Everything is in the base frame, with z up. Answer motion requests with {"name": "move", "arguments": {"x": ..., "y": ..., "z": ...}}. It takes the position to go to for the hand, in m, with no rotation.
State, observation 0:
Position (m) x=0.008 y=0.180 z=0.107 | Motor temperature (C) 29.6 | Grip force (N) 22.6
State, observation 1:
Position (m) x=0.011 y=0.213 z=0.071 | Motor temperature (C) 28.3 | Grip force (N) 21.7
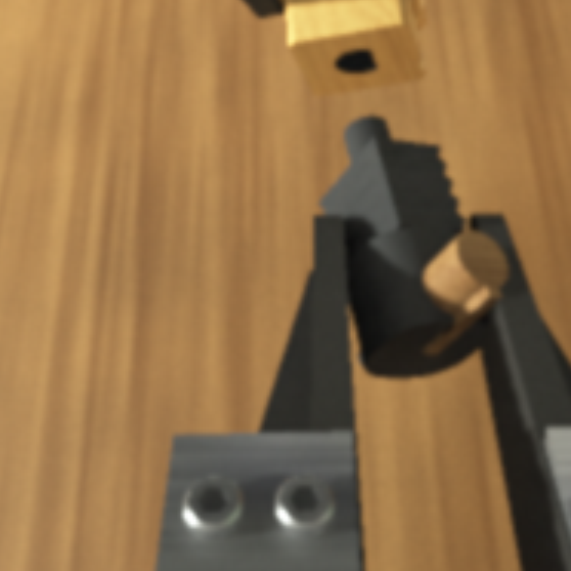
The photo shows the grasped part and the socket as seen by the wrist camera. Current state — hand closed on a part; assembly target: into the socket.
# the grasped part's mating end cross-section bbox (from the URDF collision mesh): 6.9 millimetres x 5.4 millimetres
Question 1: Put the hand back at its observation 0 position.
{"name": "move", "arguments": {"x": 0.008, "y": 0.180, "z": 0.107}}
